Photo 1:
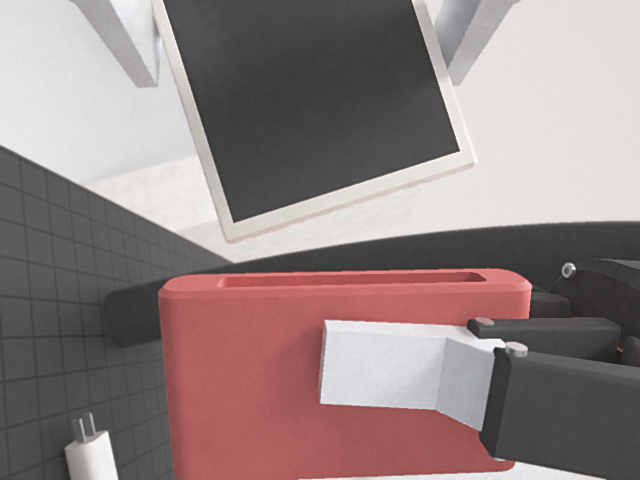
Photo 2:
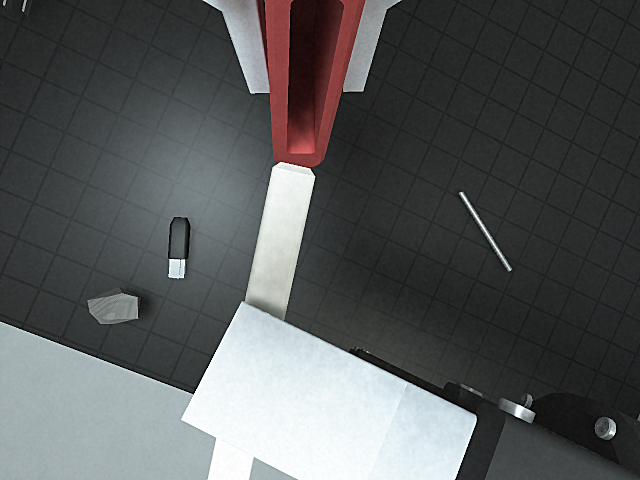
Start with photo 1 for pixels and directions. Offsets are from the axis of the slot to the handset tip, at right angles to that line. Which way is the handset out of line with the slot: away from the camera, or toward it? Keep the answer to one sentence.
It is out of line away from the camera.
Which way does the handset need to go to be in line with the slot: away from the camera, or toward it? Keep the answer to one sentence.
It needs to go toward the camera.
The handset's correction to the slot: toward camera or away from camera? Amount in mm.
Toward camera, 3.1 mm.
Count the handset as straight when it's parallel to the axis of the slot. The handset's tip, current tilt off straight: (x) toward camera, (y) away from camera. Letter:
x
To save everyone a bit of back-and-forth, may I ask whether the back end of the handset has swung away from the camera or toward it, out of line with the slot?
Away
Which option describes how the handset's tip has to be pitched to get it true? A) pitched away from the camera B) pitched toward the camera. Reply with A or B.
A
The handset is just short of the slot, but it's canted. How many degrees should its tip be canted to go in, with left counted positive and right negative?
+18°
